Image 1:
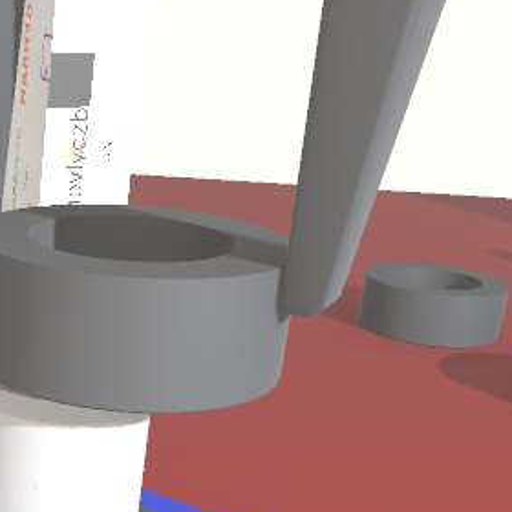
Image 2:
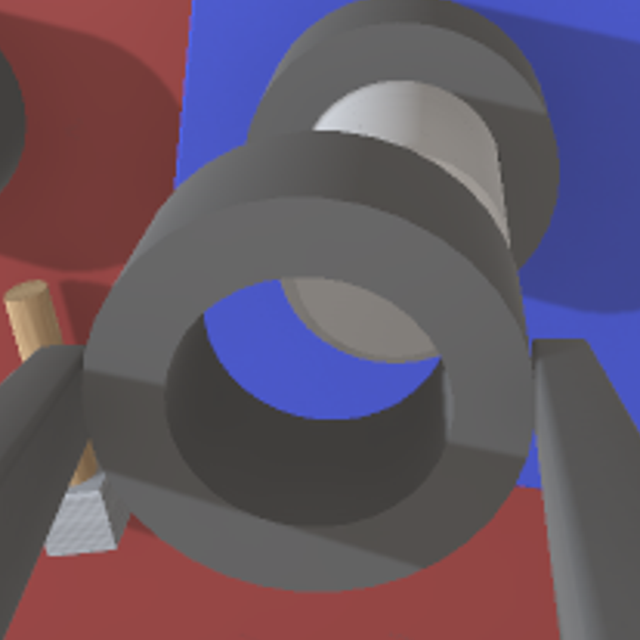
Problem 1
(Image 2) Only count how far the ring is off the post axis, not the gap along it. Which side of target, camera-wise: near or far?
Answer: Far.

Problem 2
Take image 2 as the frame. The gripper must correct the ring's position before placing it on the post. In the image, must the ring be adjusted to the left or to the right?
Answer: To the right

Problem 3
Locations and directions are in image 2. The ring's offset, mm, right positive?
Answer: -6 mm

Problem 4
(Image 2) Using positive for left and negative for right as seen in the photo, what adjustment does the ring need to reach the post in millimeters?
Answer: -6 mm
